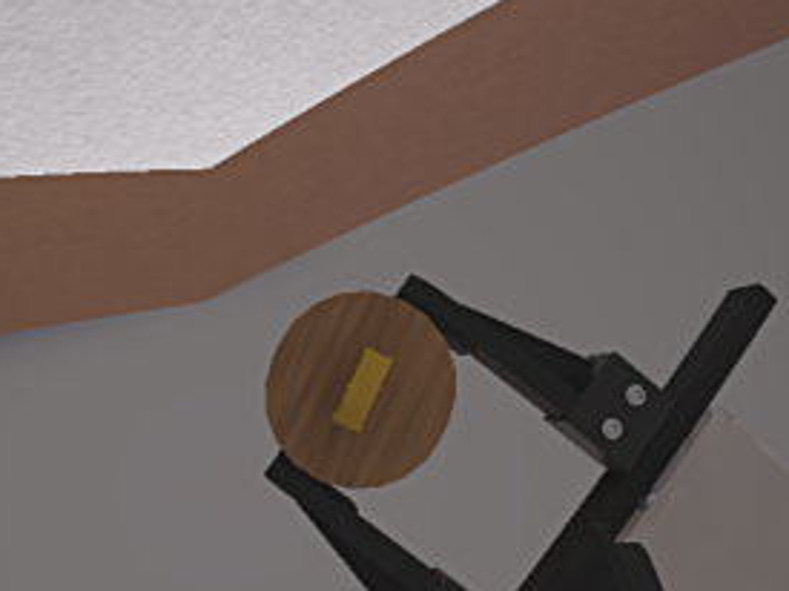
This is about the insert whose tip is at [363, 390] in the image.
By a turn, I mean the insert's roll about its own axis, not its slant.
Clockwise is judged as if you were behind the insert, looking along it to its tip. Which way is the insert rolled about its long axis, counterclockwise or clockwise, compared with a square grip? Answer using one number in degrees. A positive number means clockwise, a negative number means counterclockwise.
12

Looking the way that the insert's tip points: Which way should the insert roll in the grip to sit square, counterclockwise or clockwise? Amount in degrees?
Counterclockwise, 12°
